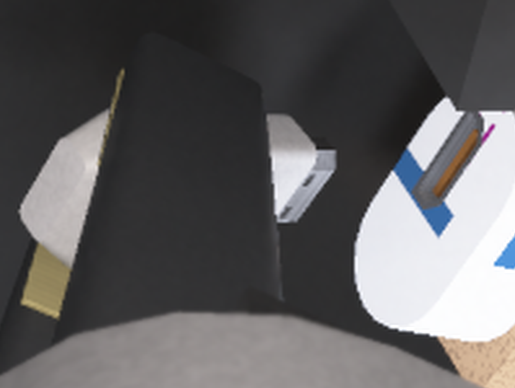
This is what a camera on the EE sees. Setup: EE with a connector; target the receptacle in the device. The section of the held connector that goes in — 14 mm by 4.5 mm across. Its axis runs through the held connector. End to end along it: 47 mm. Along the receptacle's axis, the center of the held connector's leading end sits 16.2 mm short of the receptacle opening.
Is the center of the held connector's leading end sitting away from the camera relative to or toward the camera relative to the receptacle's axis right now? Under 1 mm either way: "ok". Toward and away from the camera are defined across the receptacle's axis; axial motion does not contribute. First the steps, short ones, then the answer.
Leading end at [307, 184], receptacle at [450, 161]
Gap along the axis ≈ 16.2 mm
Pushed straight in, it lands at [396, 205]
Its miss has a component of 42.1 px away from the camera
Scale that way ≈ 4.41 px/mm
Offset = 42.1 / 4.41 = 9.5 mm
=> away

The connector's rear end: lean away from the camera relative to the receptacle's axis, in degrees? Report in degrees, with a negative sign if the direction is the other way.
-19

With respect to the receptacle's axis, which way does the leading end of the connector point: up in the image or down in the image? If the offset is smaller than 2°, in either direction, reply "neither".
up
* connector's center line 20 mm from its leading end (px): [210, 186]
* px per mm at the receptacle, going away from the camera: 4.6
